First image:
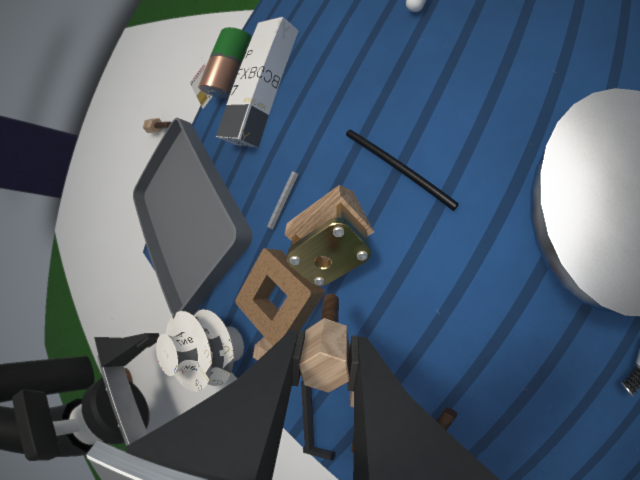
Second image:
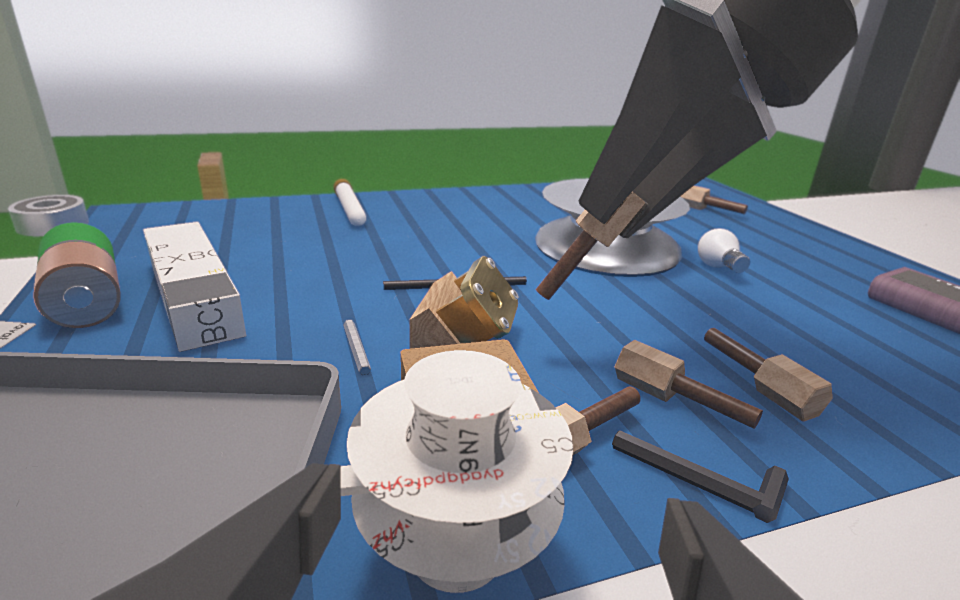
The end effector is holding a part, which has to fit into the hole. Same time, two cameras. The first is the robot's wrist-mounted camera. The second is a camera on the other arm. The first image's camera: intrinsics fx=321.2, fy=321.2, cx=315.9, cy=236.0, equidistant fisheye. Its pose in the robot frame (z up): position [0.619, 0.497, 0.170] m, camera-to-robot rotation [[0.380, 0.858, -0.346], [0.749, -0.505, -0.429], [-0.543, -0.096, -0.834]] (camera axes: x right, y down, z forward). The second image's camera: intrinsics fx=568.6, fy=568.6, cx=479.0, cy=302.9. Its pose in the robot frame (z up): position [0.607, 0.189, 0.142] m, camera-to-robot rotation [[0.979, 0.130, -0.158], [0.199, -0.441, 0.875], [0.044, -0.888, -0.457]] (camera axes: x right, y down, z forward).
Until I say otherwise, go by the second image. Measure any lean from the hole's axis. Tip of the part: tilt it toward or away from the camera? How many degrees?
Away, 7.3°
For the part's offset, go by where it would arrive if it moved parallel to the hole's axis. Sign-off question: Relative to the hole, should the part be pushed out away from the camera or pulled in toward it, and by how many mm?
In toward the camera, 1.5 mm
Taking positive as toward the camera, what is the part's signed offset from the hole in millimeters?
-1.5 mm
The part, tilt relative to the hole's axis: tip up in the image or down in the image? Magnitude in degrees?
down, 20.8°
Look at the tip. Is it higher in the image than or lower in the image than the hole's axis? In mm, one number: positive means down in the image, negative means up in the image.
9.0
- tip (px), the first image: [331, 300]
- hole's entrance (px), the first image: [323, 262]
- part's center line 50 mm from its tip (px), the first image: [325, 360]
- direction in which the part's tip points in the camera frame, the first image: [0.08, -0.26, 0.96]
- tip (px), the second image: [542, 294]
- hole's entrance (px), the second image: [495, 298]
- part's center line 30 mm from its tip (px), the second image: [585, 241]
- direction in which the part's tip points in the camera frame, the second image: [-0.59, 0.76, 0.27]
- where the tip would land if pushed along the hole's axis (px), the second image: [506, 315]
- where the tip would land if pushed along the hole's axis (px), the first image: [331, 273]
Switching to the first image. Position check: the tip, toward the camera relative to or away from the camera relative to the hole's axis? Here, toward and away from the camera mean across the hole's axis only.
away
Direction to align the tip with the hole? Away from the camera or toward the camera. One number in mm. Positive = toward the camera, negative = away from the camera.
7.6
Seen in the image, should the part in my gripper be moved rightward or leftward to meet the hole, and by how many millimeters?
Leftward, 5.0 mm
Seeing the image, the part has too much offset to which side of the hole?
The right
